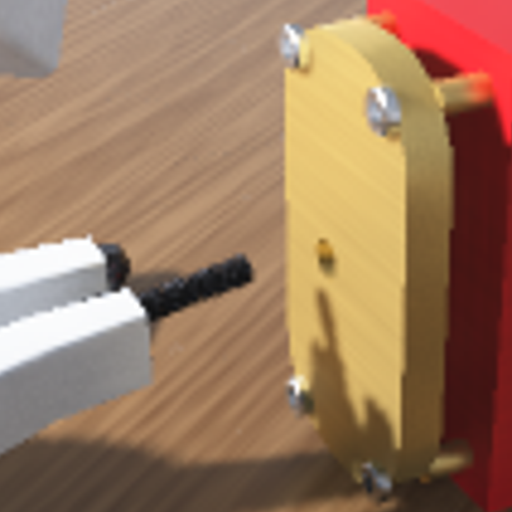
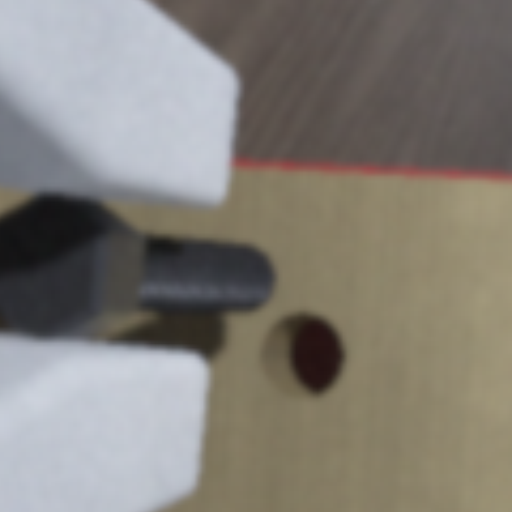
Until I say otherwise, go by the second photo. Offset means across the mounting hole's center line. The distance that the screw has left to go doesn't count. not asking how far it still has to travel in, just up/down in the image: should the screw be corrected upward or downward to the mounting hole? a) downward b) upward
a
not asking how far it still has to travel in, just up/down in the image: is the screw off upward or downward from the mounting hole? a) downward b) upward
b
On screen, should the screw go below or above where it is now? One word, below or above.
below
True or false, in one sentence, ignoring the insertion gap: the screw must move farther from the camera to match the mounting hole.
False, it must not move farther from the camera.
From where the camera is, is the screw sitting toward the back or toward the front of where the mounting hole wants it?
back
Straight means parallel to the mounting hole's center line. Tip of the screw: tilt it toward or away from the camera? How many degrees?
Away, 7°
